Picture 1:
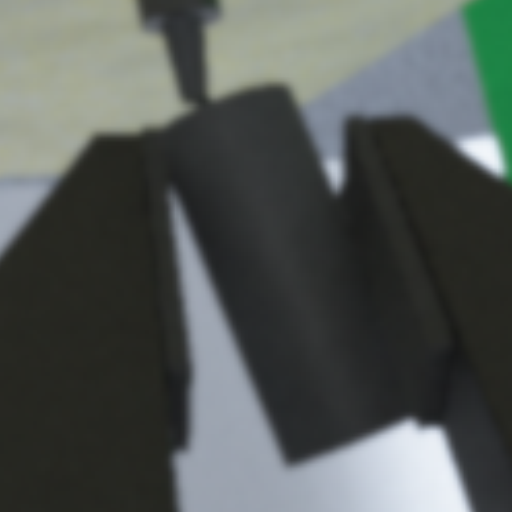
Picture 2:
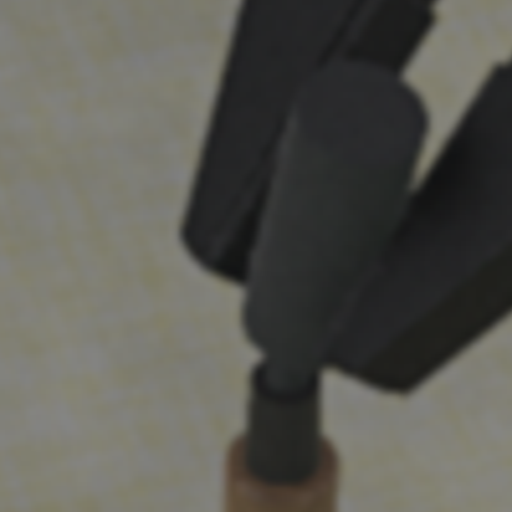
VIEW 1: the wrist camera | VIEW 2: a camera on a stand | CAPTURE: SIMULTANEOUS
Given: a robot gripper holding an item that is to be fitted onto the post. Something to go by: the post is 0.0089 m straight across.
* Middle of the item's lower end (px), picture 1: [221, 112]
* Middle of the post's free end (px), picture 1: [195, 102]
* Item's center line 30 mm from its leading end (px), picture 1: [342, 396]
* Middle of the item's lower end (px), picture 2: [303, 323]
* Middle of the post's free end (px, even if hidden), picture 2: [287, 323]
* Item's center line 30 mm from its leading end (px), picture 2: [354, 142]
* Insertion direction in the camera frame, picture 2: [-0.08, 0.71, 0.70]
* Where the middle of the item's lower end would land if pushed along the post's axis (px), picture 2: [302, 332]
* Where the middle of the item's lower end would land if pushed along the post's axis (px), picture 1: [218, 97]

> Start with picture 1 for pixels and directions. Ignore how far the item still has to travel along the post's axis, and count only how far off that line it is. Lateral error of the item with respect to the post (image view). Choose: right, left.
Right

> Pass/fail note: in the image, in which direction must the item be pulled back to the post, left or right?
Left

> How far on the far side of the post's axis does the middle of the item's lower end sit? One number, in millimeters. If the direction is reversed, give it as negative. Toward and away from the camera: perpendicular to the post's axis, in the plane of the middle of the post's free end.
-0.1

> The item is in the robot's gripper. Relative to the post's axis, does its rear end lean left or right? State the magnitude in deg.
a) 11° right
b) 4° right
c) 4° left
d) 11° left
a

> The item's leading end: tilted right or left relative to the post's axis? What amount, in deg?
Left, 11°

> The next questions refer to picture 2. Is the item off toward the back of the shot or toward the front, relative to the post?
Toward the front

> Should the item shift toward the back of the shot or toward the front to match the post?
Toward the back
